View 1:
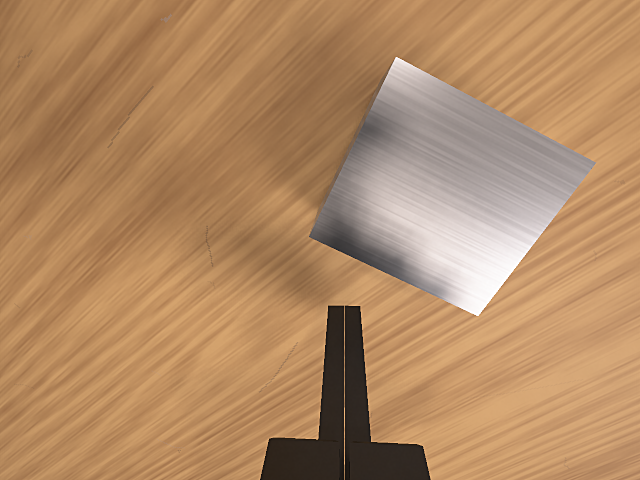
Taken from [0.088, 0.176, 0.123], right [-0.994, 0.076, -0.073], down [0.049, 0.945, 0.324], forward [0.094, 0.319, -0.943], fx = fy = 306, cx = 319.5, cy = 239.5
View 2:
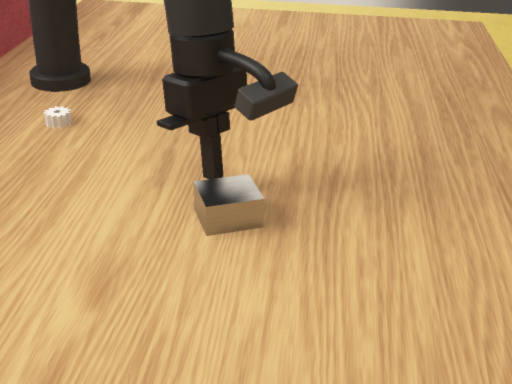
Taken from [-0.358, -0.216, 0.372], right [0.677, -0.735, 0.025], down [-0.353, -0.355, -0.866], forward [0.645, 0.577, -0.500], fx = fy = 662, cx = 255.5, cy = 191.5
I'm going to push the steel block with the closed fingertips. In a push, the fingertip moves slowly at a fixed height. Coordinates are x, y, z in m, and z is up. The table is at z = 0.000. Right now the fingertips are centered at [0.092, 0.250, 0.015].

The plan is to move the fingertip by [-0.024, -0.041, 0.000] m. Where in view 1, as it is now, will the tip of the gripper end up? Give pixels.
[404, 228]

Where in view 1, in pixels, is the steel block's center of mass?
[426, 192]

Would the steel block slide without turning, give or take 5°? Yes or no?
Yes
